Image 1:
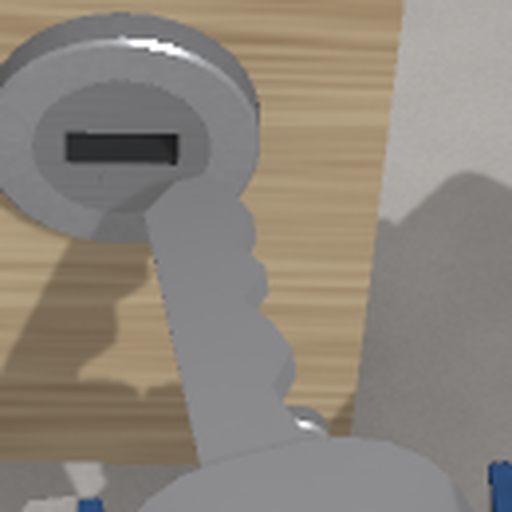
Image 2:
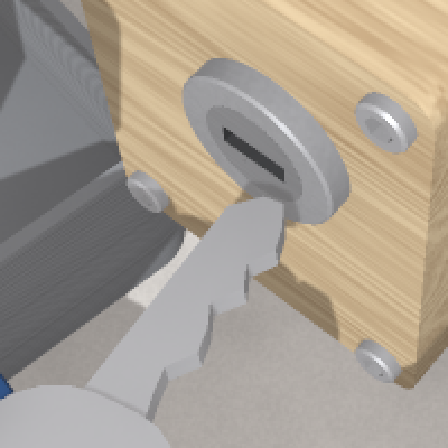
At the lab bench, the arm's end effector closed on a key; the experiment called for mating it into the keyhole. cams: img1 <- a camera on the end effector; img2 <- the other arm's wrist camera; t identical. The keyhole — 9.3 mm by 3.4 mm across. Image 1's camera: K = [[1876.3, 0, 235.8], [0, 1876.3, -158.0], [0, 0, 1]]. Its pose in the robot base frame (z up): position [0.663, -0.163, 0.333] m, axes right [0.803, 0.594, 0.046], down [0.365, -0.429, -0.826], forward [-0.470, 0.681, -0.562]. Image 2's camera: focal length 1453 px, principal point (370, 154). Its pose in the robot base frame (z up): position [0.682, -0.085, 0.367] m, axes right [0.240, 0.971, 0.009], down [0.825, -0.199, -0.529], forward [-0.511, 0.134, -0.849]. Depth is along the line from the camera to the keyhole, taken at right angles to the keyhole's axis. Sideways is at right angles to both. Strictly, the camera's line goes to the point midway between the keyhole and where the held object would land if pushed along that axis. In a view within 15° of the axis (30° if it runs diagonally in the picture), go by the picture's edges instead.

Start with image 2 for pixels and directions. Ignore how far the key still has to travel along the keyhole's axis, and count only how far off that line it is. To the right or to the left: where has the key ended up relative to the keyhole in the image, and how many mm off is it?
To the right, 5.9 mm
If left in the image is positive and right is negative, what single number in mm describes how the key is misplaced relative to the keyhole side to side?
-5.9 mm
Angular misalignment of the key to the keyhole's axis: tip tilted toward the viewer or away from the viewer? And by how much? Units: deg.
10 degrees away
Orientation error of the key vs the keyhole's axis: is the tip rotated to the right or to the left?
left
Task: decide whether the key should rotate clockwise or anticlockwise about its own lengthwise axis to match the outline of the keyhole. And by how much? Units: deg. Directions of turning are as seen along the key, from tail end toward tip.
10 degrees clockwise
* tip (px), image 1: (193, 190)
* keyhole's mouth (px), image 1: (121, 148)
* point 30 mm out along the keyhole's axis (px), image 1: (108, 455)
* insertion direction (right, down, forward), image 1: [-0.02, -0.56, 0.83]
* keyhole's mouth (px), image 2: (253, 154)
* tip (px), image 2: (275, 207)
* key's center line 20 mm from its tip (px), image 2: (175, 337)
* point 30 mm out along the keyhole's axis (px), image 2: (68, 341)
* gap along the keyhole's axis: 3.2 mm
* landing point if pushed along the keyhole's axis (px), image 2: (293, 188)
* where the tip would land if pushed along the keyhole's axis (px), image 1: (193, 162)
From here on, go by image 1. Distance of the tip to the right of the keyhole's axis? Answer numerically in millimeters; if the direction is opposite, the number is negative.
5.9
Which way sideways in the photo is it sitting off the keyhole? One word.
right
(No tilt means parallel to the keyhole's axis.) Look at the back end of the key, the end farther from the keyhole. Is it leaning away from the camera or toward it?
Toward it
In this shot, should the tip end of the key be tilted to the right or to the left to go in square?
It should be tilted to the right.
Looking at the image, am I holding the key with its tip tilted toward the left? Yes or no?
Yes
